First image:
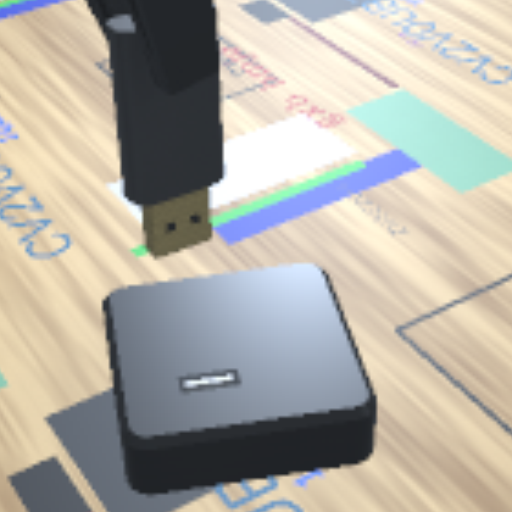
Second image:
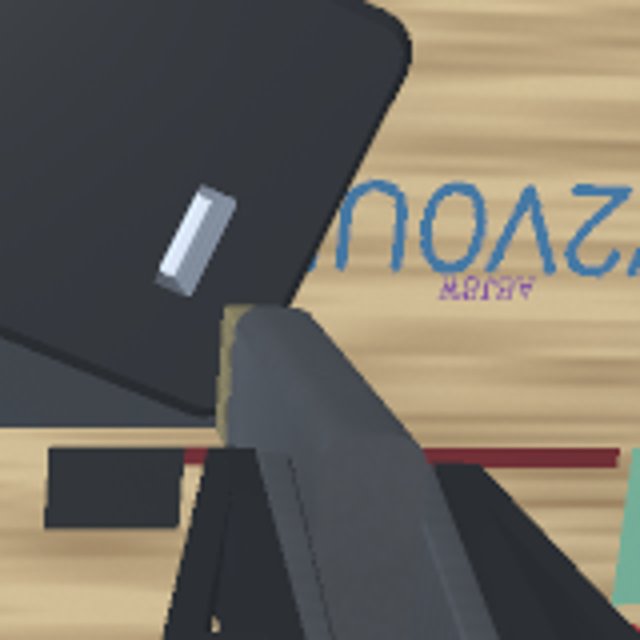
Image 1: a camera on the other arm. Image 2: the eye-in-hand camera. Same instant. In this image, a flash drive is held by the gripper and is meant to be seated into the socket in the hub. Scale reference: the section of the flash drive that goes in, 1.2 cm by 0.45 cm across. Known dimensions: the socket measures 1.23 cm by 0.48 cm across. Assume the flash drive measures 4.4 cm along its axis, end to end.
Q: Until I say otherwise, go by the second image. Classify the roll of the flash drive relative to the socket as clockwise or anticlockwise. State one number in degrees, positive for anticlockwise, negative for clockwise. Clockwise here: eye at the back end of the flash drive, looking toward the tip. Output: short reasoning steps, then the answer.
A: Across its tip, its midline runs from (219, 367) to (267, 369)
Matched to the socket, that would run from (221, 359) to (264, 378)
So it's rolled about 22° anticlockwise
Answer: 22
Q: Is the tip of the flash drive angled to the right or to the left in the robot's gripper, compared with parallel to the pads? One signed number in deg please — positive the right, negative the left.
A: -3
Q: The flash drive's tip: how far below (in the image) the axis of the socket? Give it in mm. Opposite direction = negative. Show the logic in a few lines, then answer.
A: Tip at (243, 368), socket at (195, 241)
Gap along the axis ≈ 33.7 mm
Pushed straight in, it lands at (161, 265)
Its miss has a component of 22.4 px toward the bottom of the picture
Scale that way ≈ 8.6 px/mm
Offset = 22.4 / 8.6 = 2.6 mm
Answer: 2.6
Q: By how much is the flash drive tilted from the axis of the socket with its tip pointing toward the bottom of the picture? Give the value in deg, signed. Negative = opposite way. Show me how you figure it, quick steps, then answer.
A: Tip at (243, 368)
30 mm back along its center line: (316, 487)
If it were straight, that would be at (351, 505)
The difference has a component of 18.4 px toward the top of the picture
At about 12.39 px/mm, that's 18.4 / 12.39 = 1.5 mm
Its back end leans asin(1.5 / 30) = 3° that way, so its tip points toward the bottom of the picture
Answer: 3
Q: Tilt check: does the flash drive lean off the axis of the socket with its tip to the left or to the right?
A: Right
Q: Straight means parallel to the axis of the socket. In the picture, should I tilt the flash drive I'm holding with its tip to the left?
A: Yes
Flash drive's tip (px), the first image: (178, 244)
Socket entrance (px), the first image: (209, 381)
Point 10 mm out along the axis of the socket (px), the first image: (207, 344)
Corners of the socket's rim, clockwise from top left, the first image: (177, 377), (236, 368), (241, 385), (180, 393)
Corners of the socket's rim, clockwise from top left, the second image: (201, 184), (238, 201), (190, 297), (153, 282)
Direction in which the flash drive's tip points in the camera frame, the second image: [-0.04, -0.15, 0.99]
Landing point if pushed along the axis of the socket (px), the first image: (187, 375)
